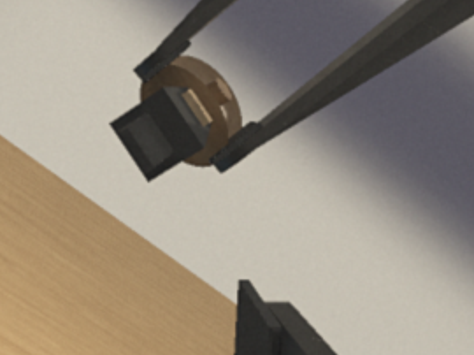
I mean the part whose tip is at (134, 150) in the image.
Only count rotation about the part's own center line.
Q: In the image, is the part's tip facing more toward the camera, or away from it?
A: Toward
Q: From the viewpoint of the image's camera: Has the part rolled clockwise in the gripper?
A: Yes
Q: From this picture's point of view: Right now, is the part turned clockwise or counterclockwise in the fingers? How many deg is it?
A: Clockwise, 5.6 deg
